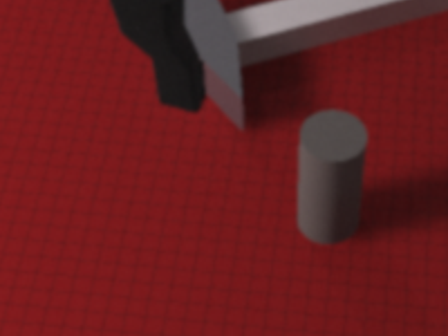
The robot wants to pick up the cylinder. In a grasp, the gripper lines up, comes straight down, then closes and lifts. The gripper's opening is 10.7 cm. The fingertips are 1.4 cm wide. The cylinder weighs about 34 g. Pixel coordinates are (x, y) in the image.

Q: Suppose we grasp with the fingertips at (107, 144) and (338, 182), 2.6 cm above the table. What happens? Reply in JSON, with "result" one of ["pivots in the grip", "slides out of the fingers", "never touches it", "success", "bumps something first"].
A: {"result": "bumps something first"}
